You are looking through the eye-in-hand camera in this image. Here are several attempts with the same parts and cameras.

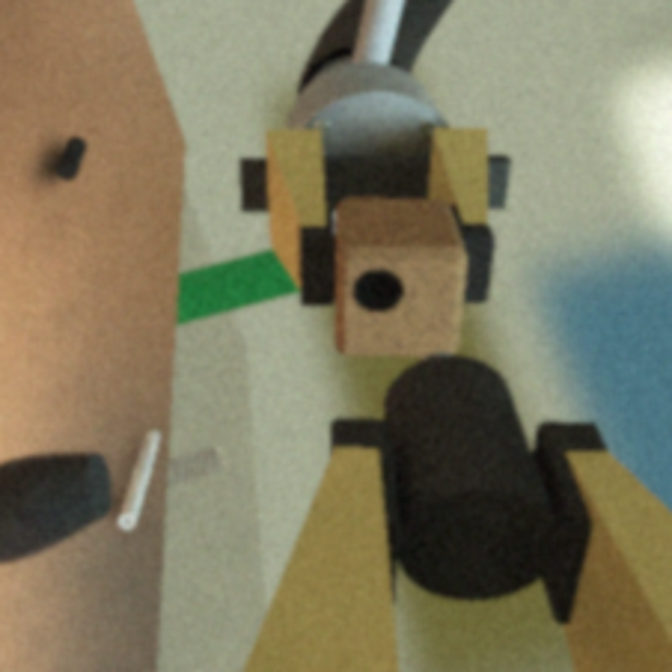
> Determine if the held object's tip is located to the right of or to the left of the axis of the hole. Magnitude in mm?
right, 10.0 mm
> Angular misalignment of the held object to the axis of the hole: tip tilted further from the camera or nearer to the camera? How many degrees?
0°
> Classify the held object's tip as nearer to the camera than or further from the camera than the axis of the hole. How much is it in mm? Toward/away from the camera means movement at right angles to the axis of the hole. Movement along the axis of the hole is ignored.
nearer, 0.6 mm
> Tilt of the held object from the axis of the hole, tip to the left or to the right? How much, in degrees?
0°
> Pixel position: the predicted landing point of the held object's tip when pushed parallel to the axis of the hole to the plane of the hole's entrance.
(421, 282)
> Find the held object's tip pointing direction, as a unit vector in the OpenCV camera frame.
[0.01, -0.40, 0.92]

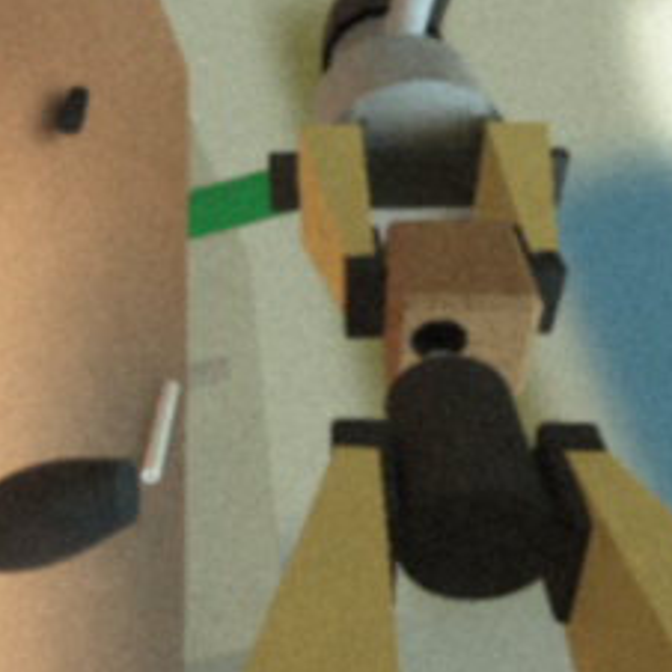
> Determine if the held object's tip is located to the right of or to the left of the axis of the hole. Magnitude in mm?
left, 0.7 mm
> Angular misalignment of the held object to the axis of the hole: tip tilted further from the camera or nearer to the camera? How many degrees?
further, 8°
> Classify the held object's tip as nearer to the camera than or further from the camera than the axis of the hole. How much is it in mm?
nearer, 3.8 mm
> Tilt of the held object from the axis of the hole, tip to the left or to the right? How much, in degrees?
left, 2°
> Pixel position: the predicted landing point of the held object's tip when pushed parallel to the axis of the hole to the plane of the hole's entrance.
(433, 327)
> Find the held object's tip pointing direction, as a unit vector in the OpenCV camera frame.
[0.02, -0.40, 0.92]
